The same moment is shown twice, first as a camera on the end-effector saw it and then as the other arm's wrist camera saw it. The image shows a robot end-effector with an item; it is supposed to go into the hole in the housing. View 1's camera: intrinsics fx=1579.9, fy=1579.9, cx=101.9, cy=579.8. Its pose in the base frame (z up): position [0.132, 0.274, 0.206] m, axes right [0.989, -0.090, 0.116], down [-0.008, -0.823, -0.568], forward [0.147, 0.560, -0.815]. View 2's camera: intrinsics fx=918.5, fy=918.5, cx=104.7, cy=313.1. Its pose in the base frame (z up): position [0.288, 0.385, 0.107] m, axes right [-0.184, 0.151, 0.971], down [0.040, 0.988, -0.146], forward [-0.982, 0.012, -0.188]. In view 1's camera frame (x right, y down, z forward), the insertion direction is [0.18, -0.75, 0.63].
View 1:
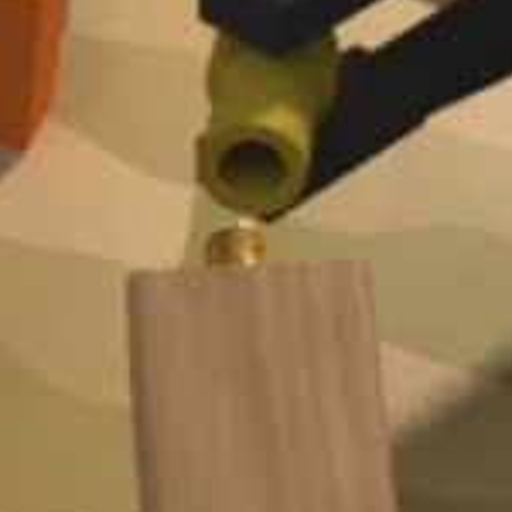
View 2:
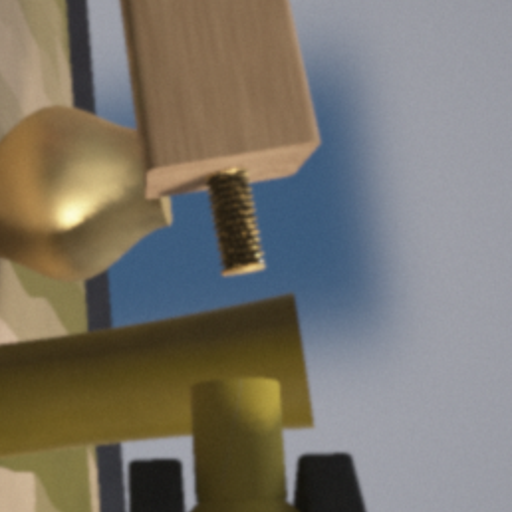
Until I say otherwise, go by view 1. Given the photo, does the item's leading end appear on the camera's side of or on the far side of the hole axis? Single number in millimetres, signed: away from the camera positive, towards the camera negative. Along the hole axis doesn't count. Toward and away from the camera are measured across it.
-2.1

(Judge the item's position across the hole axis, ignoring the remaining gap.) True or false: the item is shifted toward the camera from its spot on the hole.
True

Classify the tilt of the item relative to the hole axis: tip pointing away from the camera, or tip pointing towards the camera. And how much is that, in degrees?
6 deg towards

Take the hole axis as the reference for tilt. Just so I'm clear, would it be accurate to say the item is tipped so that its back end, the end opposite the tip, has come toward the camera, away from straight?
No
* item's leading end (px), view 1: (234, 244)
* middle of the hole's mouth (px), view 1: (251, 171)
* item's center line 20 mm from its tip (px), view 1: (250, 405)
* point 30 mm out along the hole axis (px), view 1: (211, 364)
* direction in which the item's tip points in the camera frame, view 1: [-0.03, -0.84, 0.55]
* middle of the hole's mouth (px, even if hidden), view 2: (234, 385)
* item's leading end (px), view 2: (243, 271)
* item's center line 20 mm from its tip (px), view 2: (217, 121)
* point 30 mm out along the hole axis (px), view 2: (220, 165)
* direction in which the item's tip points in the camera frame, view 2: [0.16, 0.99, -0.05]
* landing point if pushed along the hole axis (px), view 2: (251, 385)
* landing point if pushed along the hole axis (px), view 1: (253, 153)
